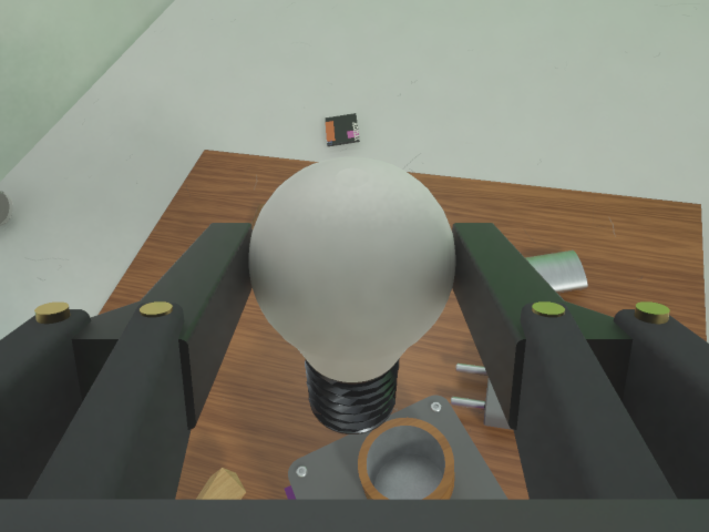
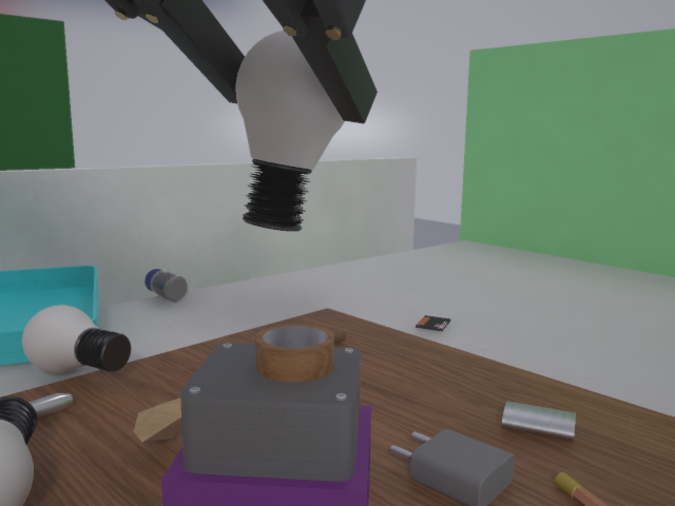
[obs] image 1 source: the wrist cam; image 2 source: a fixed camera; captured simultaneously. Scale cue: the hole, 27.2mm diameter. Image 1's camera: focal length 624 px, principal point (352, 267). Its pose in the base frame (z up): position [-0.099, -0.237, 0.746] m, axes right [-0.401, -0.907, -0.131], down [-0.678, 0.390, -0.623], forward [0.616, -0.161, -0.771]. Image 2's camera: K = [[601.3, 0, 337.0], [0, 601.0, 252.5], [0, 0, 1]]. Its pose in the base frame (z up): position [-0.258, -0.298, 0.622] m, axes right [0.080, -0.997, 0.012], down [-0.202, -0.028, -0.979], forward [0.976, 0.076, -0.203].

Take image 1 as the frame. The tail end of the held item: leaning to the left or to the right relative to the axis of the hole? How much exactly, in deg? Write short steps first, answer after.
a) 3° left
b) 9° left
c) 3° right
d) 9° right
Leading end at (352, 397)
50 mm back along its center line: (352, 276)
If it were straight, that would be at (323, 297)
The difference has a component of 32.2 px to the right
At about 4.3 px/mm, that's 32.2 / 4.3 = 7.5 mm
Its tail end leans asin(7.5 / 50) = 9° that way, so its leading end points to the left
Answer: d
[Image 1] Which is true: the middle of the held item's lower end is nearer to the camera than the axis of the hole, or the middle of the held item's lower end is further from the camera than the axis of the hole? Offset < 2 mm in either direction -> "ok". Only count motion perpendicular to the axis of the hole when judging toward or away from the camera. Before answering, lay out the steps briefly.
Image 1: leading end at (352, 397), hole at (405, 462)
Image 2: leading end at (272, 225), hole at (295, 336)
Let g be the gap along the axis, d the offset away from image 1's camera, and s the offset to the right in image 1
s ≈ -11.9 mm
In image 1 it looks 20.0 mm out along the axis: 0.37 g + 0.93 d + 0.07 s = 20.0
In image 2 it looks 46.1 mm out along the axis: 0.94 g + 0.31 d - 0.13 s = 46.1
Solving: g = 46.1 mm, d = 4.1 mm
Answer: further
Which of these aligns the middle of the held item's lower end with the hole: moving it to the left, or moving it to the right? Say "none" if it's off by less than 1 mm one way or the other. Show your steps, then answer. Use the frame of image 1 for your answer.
Leading end at (352, 397), hole at (405, 462)
Gap along the axis ≈ 46.0 mm
Pushed straight in, it lands at (369, 458)
Its miss has a component of 34.3 px to the left
Scale that way ≈ 2.89 px/mm
Offset = 34.3 / 2.89 = 11.9 mm
Answer: right
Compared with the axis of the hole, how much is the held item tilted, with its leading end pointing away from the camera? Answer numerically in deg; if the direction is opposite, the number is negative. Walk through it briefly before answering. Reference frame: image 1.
If it were straight, the held item would be seen about 28° from end-on
It's seen about 34° from end-on
Its tail end leans 34 - 28 = 6° further from the camera, so its leading end points nearer to the camera
Answer: -6
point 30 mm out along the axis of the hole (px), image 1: (399, 425)
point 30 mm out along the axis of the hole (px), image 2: (294, 267)
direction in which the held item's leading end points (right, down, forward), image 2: [-0.18, 0.97, 0.16]
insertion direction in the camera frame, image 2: [-0.01, 0.98, 0.20]
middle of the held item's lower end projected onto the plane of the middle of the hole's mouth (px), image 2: (273, 330)
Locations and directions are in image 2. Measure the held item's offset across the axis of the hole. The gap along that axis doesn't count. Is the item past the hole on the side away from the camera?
Yes
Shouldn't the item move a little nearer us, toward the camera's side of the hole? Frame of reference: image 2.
Yes
